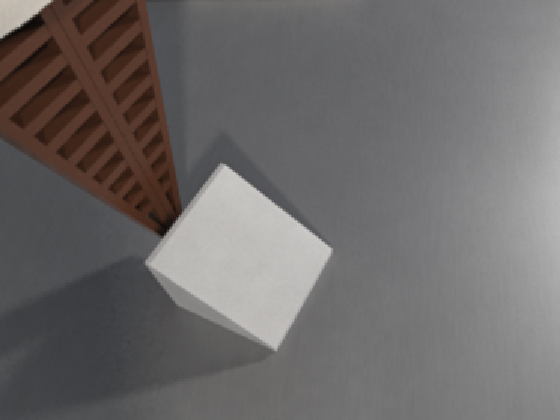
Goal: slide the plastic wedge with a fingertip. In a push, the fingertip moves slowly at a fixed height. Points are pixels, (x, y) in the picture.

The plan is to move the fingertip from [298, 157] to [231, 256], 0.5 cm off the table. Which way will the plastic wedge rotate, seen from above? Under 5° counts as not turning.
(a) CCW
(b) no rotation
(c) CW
a
